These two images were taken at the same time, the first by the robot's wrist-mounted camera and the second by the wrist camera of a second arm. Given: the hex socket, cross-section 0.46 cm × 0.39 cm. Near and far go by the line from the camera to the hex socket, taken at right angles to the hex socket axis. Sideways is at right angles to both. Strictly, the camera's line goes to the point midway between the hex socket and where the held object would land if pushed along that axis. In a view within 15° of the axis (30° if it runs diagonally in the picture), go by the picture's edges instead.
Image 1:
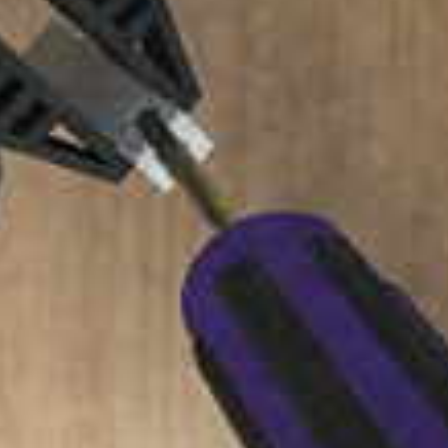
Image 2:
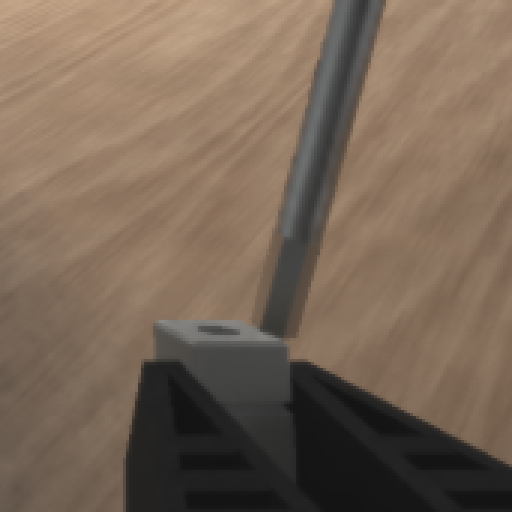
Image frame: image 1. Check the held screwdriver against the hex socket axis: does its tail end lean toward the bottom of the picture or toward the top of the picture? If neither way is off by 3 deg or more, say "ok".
Down
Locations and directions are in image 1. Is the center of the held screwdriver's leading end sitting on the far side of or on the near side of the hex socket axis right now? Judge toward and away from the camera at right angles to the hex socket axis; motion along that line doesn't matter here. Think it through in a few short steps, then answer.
Image 1: tip at (147, 119), hex socket at (175, 153)
Image 2: tip at (272, 331), hex socket at (218, 331)
Let g be the gap along the axis, d the offset away from image 1's camera, and s the offset downward in image 1
s ≈ -1.4 mm
In image 1 it looks -5.6 mm out along the axis: 0.71 g + 0.71 d = -5.6
In image 2 it looks 0.5 mm out along the axis: 0.98 g + 0.18 d + 0.12 s = 0.5
Solving: g = 2.6 mm, d = -10.5 mm
=> Near side
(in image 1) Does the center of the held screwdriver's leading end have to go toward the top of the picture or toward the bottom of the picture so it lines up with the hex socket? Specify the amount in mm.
Down, 1.4 mm
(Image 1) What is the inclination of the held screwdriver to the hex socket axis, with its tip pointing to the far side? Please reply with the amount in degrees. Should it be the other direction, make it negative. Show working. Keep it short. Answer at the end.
If it were straight, the held screwdriver would be seen about 44° from end-on
It's seen about 30° from end-on
Its tail end leans 44 - 30 = 14° to the near side, so its tip points to the far side
=> +14
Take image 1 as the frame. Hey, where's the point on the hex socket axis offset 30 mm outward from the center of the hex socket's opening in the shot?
(315, 263)
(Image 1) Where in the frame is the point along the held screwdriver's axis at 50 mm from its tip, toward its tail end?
(287, 315)
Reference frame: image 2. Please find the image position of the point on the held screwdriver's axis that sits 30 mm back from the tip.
(350, 37)
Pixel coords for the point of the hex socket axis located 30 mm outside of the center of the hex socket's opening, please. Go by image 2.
(200, 48)
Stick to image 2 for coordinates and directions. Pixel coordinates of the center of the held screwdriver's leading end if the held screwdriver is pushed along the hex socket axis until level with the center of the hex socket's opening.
(274, 360)
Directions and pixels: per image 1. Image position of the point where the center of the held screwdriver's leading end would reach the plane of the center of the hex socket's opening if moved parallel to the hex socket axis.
(136, 110)
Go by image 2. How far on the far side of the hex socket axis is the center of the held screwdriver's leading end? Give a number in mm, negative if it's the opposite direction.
-9.6
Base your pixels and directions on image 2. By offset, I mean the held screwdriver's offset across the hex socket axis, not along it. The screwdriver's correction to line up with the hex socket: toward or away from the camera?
Away
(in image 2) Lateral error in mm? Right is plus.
4.9 mm
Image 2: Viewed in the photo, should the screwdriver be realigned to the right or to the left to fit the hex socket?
Left
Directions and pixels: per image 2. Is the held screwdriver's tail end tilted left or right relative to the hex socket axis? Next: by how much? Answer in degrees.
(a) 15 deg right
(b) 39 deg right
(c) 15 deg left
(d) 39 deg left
a
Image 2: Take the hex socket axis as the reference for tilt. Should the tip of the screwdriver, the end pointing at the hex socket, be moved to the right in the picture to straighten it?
Yes
